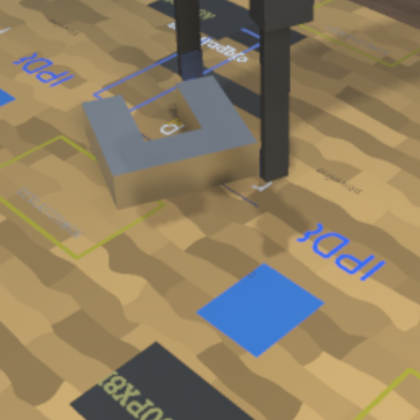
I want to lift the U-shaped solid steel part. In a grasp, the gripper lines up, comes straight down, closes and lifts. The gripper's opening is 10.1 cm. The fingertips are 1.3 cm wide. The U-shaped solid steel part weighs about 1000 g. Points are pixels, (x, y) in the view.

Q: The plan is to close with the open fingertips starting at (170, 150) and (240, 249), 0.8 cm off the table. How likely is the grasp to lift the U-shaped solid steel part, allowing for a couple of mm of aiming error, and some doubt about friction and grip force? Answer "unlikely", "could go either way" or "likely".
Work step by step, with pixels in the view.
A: Way in: clear.
The fingers overlap it by 1.7 cm from their tips.
Width at the pads: 2.5 cm
Once gripped, the pads press on it head-on.
Weight: about 1000 g
Center of mass: (170, 142), 2.4 cm horizontally from the middle of where it's gripped
The pads can hold that.
Answer: likely
